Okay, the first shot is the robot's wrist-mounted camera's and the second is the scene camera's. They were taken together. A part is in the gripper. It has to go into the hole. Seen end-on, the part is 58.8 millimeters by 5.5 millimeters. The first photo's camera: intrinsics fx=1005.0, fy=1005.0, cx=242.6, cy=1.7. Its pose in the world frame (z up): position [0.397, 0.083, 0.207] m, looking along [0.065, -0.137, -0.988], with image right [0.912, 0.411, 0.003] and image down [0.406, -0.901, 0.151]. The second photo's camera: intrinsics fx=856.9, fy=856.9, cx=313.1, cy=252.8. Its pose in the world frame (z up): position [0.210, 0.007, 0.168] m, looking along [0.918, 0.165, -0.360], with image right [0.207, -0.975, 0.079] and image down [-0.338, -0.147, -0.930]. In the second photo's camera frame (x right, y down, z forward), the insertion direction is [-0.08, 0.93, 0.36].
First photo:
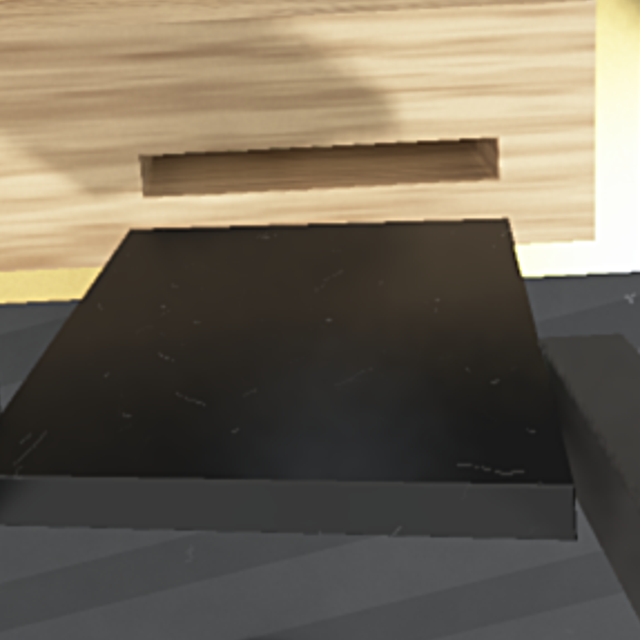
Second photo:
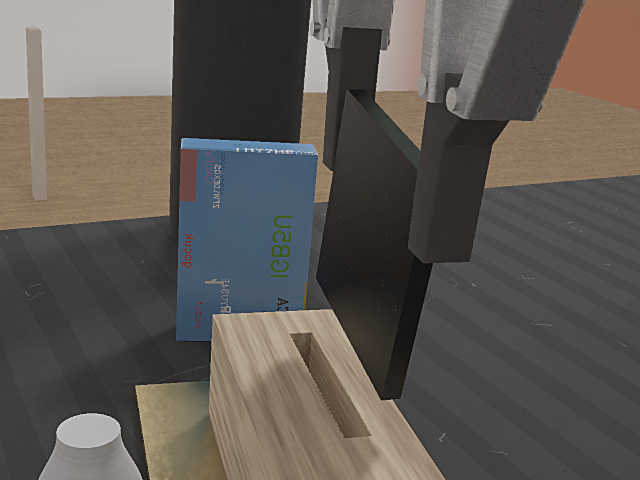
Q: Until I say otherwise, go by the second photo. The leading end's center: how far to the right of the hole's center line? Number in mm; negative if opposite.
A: +6.7

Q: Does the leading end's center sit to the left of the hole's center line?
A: no

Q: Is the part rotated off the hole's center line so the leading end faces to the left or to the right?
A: left

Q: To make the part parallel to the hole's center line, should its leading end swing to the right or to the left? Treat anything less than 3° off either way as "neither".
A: right

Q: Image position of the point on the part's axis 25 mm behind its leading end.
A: [368, 259]

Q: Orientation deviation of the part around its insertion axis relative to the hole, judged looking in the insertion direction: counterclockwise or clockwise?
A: counterclockwise

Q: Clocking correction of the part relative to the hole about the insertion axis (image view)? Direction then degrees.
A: CW 2 deg

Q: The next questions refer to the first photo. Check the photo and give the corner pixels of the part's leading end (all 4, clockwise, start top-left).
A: [130, 228], [508, 217], [510, 251], [134, 260]

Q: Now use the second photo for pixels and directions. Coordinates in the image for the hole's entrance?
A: [326, 379]

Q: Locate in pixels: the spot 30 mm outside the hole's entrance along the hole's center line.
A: [335, 286]

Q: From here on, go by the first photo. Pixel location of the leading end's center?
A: [314, 239]

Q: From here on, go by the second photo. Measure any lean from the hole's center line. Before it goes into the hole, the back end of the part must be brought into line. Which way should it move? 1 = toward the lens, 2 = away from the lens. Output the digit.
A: 2

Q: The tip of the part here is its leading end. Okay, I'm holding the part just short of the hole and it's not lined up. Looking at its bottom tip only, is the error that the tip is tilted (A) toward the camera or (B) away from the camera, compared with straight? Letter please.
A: B

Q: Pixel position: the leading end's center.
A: [354, 333]

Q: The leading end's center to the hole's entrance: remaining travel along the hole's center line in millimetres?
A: 15.8 mm

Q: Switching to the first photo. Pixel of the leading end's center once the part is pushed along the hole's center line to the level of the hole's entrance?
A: [307, 204]

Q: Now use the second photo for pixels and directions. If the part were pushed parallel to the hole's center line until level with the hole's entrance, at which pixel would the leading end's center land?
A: [348, 381]

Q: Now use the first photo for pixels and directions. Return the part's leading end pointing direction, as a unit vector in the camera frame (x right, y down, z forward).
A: [0.16, -0.17, 0.97]

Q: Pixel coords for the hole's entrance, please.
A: [319, 167]

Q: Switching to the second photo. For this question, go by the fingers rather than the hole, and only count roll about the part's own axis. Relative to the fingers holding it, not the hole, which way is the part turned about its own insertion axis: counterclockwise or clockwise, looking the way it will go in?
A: Counterclockwise

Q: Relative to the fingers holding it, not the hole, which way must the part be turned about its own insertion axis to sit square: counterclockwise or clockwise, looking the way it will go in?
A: Clockwise

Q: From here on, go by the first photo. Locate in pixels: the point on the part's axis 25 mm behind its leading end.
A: [296, 316]

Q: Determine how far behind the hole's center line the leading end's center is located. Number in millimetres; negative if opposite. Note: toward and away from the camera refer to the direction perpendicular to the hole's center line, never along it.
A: +5.8

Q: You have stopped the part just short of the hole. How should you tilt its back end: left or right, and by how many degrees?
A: Right, 10°

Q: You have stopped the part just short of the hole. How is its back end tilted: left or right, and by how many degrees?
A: Left, 10°
